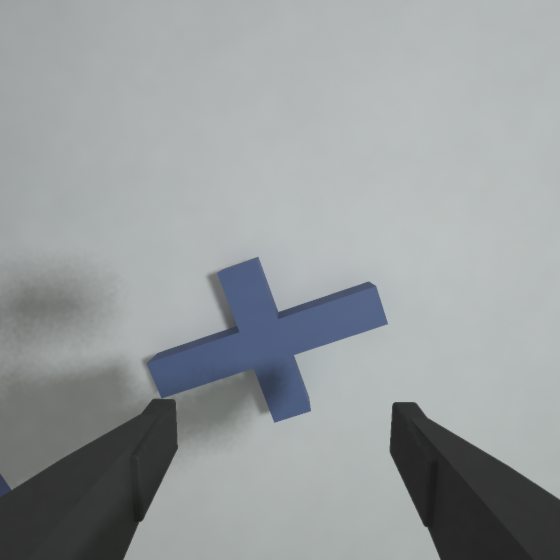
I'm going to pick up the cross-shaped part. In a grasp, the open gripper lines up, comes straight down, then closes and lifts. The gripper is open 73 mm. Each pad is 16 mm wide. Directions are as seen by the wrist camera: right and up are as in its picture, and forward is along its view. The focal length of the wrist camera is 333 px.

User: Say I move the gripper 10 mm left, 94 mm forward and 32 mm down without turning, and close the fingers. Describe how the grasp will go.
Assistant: It's held firmly, and lifts cleanly.

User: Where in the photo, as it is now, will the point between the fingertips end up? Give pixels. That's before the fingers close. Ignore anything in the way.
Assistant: (265, 410)

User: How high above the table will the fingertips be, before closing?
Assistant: 7 mm

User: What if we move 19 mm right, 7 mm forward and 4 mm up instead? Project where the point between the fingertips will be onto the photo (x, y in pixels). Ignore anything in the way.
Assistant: (335, 405)

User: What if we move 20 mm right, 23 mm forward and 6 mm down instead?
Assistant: (330, 415)

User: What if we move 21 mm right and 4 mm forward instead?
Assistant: (341, 420)

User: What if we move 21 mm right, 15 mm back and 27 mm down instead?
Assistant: (354, 540)
